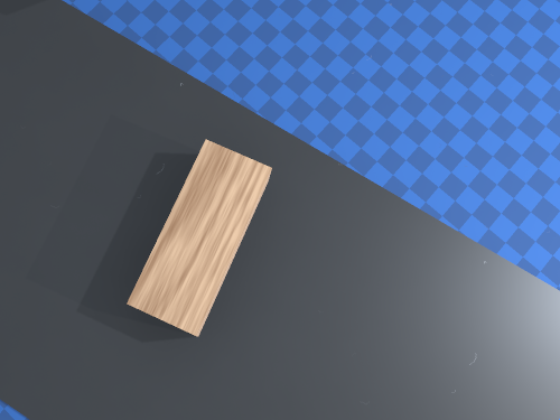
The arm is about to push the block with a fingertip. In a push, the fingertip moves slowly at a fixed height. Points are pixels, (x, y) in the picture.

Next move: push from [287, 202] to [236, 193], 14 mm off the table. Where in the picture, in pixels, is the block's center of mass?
[202, 238]

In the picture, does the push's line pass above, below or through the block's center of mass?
Above it

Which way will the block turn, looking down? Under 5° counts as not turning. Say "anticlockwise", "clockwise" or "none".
anticlockwise
